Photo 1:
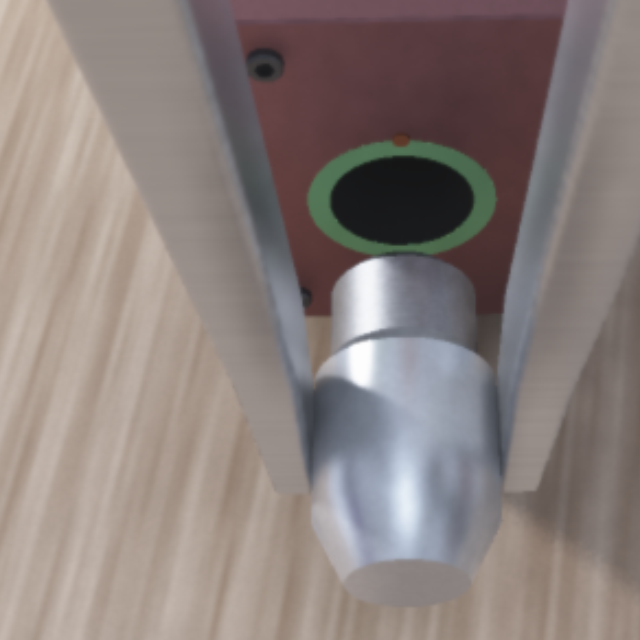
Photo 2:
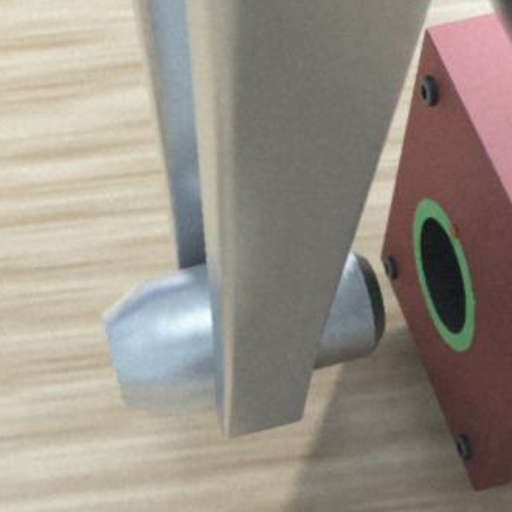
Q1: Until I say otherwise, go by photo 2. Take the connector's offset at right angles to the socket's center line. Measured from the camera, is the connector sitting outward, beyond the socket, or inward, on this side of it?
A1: Outward
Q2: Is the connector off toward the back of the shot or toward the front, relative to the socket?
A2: Toward the back
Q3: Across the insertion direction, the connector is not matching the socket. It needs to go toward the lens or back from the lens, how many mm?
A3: Toward the lens, 0.7 mm.
